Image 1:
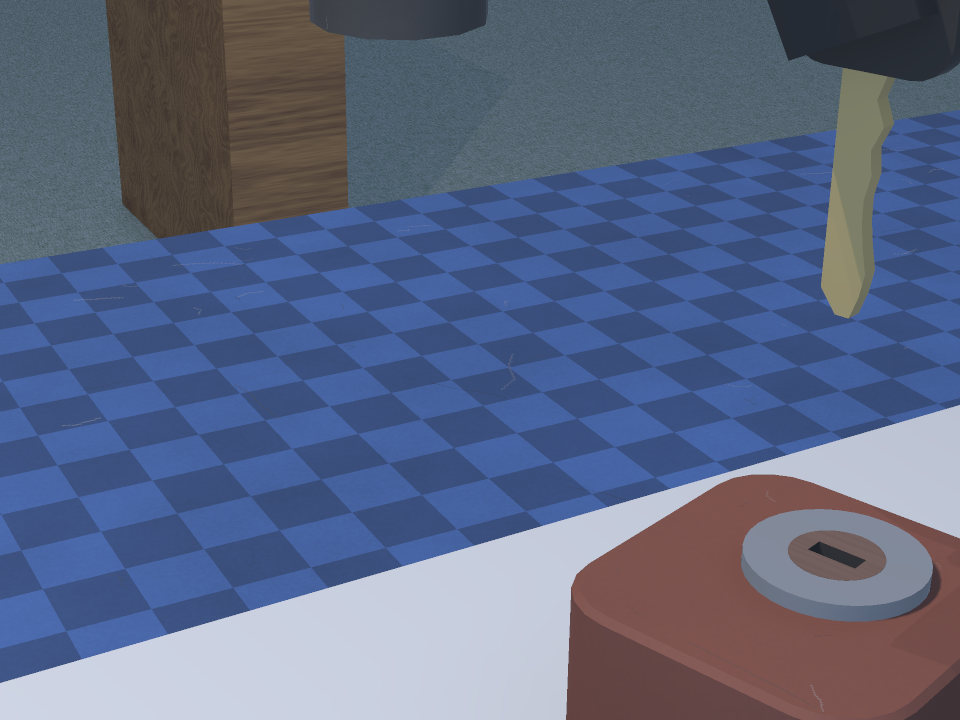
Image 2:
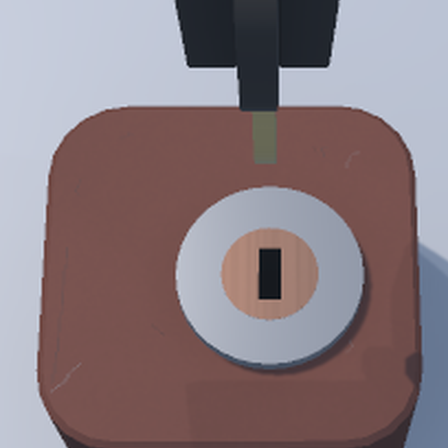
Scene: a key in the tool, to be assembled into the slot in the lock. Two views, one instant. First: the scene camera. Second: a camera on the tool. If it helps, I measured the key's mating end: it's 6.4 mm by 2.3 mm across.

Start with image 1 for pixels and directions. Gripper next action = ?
Shift the key 2 mm right and 1 mm to the near side. Then guide it straight in.
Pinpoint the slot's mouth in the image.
x=836, y=555
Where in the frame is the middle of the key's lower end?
x=846, y=313
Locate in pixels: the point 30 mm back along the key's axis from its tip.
x=873, y=68
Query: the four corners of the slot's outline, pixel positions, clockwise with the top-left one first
x=807, y=549, x=819, y=541, x=866, y=560, x=855, y=569
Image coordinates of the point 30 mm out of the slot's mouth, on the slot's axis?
x=861, y=339
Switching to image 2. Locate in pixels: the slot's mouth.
x=269, y=273
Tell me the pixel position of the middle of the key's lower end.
x=265, y=155
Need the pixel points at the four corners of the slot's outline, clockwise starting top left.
x=258, y=247, x=280, y=247, x=280, y=299, x=258, y=299
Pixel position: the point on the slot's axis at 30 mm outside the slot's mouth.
x=266, y=184
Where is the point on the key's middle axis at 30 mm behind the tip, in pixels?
x=260, y=26
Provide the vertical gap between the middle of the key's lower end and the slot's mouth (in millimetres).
33 mm
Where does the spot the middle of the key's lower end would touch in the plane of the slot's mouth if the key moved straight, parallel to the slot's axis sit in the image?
x=269, y=255
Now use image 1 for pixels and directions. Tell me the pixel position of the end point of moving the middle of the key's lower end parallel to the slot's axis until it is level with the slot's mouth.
x=820, y=548
